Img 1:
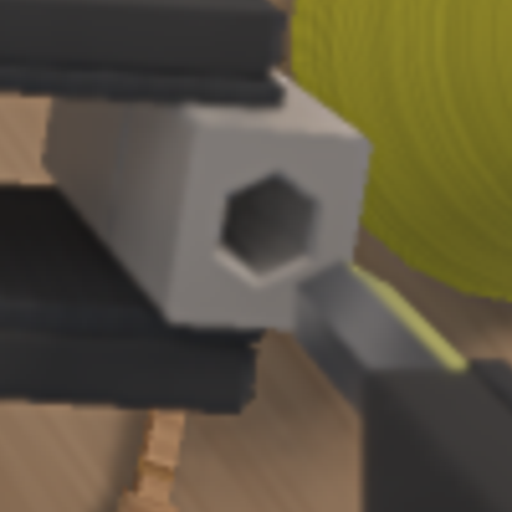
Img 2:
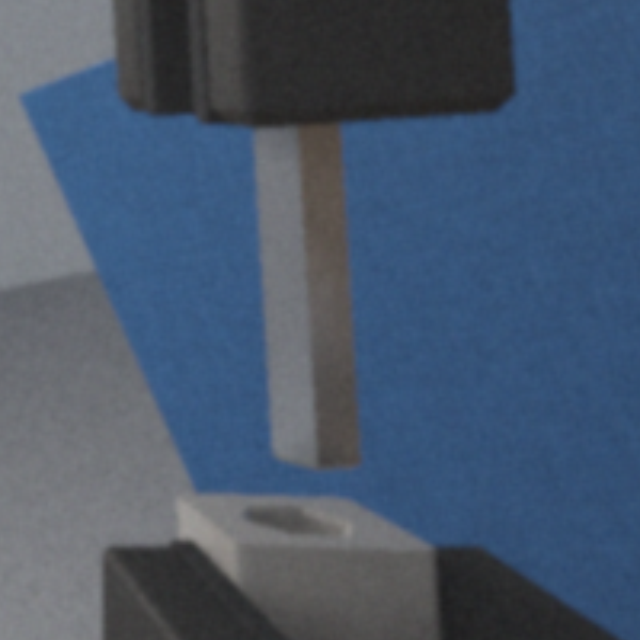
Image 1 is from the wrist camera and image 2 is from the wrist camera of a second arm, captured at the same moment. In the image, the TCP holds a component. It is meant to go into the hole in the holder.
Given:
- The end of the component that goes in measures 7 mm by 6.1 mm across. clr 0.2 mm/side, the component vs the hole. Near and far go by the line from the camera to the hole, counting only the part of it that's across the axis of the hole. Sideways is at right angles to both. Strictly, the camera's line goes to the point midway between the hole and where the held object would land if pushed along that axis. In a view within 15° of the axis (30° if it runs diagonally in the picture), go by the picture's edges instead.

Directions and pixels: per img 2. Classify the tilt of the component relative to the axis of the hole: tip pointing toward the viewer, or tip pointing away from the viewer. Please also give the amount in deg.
9° away
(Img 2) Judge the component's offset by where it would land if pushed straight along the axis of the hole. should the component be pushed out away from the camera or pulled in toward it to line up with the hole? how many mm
pulled in toward the camera, 4.4 mm
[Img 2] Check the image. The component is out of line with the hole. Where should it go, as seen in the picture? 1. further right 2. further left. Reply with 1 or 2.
2
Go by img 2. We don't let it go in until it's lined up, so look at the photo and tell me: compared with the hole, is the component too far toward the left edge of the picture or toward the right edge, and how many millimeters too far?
Toward the right edge, 1.6 mm
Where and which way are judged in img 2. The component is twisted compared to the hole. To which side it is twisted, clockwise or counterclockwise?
Counterclockwise
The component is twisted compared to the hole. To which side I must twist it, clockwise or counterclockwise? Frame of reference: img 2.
Clockwise
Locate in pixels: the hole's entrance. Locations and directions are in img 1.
(268, 229)
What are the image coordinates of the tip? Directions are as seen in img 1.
(338, 308)
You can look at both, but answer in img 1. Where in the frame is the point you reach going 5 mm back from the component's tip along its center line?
(370, 344)
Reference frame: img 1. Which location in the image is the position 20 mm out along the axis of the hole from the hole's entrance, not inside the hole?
(445, 396)
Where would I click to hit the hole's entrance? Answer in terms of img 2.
(296, 519)
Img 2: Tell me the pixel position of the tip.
(315, 456)
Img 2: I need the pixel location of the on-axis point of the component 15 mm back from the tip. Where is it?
(304, 269)
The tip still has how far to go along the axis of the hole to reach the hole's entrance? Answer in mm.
4.0 mm
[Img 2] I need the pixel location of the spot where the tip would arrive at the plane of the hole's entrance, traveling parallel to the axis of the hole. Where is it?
(319, 508)
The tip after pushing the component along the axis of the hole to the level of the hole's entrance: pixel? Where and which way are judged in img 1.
(307, 278)
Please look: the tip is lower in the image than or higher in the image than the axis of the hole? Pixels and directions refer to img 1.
lower
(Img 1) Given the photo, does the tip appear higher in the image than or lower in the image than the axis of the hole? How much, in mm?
0.6 mm lower
